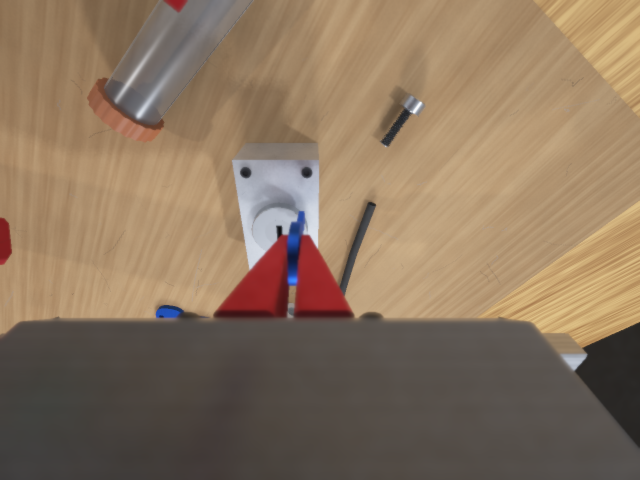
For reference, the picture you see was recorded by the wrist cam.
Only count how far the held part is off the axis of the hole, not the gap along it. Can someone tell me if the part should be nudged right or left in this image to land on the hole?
It should be nudged left.
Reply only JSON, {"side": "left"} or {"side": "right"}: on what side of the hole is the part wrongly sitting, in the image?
{"side": "right"}
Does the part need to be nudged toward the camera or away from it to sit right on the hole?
Away from it
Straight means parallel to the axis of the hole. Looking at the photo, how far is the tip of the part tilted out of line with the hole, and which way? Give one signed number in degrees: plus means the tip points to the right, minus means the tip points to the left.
3°
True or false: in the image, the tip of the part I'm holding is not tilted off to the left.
True
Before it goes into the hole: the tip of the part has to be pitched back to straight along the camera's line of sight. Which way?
Toward the lens
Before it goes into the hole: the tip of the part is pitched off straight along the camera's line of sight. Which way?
Away from the lens
